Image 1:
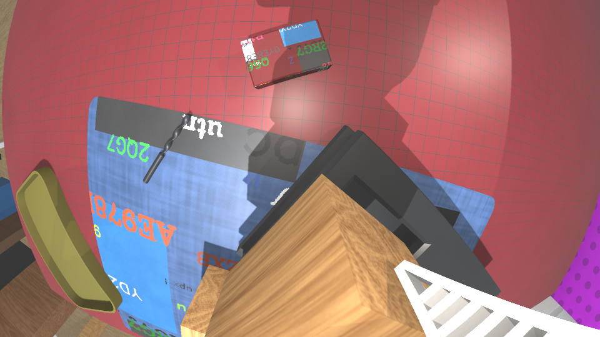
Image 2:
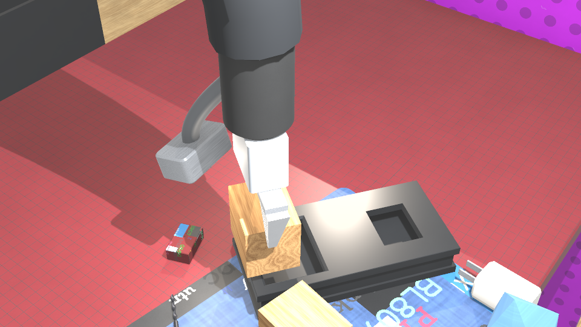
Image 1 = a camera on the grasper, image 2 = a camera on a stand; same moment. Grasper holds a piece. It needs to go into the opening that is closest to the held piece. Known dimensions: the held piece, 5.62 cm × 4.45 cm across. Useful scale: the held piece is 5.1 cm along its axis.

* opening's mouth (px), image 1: (344, 267)
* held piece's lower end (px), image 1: (314, 263)
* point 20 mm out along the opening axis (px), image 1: (353, 300)
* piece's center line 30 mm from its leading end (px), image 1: (320, 328)
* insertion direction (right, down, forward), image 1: [-0.02, -0.26, 0.96]
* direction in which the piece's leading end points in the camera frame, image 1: [-0.01, -0.28, 0.96]
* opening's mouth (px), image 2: (284, 248)
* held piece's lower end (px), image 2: (264, 246)
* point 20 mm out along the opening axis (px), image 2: (284, 232)
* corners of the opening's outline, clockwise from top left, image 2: (246, 229), (302, 217), (325, 269), (265, 283)
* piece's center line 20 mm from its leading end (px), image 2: (264, 230)
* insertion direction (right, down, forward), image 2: [0.00, 0.75, 0.66]
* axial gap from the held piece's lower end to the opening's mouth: 9.2 mm
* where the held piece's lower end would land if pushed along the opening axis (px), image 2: (264, 254)
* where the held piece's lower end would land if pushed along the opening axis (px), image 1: (313, 249)
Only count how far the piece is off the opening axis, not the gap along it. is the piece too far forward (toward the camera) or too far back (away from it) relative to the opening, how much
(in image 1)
too far forward, 13.9 mm
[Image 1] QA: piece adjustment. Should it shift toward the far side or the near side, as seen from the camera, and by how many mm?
Far side, 13.9 mm
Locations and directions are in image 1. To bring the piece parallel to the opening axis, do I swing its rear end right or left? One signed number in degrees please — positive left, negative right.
-1
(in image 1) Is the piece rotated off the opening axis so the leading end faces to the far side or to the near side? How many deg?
near side, 1 degree
